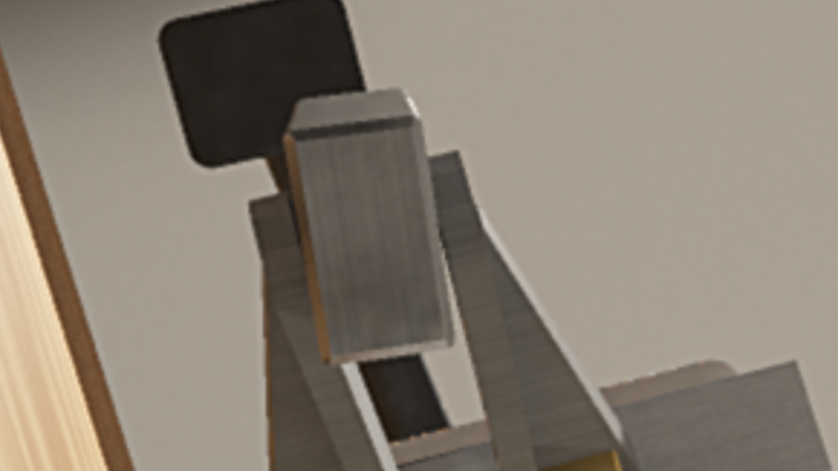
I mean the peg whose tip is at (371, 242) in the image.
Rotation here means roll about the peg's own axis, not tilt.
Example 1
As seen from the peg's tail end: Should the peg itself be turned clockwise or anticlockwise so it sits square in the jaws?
Clockwise
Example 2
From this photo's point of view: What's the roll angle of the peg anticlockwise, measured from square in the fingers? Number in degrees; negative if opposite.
-6.2
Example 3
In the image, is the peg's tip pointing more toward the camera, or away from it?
Toward
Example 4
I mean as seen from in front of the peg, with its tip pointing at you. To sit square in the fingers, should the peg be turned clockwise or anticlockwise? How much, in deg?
6.2° anticlockwise
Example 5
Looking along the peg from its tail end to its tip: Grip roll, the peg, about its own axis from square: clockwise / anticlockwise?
Anticlockwise
